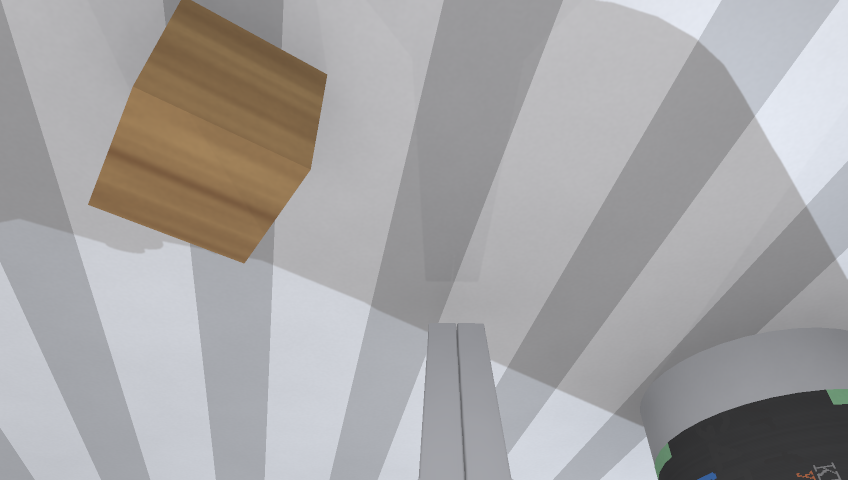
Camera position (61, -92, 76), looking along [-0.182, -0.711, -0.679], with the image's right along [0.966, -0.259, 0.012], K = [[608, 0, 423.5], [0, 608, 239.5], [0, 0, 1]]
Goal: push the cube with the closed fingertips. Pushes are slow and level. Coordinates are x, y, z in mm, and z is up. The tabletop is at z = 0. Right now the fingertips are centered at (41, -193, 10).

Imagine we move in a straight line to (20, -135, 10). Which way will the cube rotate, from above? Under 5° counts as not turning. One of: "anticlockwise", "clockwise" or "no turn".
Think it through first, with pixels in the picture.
The push goes from (453, 348) to (207, 149).
In the picture, it goes mostly left.
The center of mass is at (215, 135).
The push's line passes below the center of mass.
Pushing left, below the center of mass, turns it clockwise.
Answer: clockwise

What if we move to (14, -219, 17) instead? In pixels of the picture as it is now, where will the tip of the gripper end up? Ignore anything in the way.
(364, 452)
